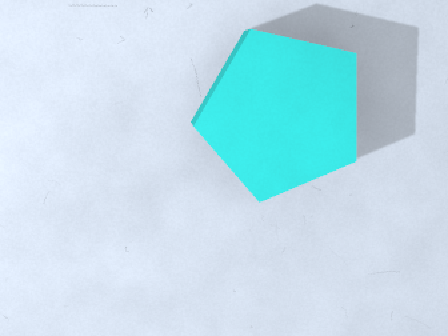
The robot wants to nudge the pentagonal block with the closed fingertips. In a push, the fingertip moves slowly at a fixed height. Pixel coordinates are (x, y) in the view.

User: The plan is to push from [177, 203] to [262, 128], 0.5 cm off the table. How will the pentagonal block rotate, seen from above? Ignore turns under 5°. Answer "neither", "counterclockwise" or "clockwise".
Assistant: neither
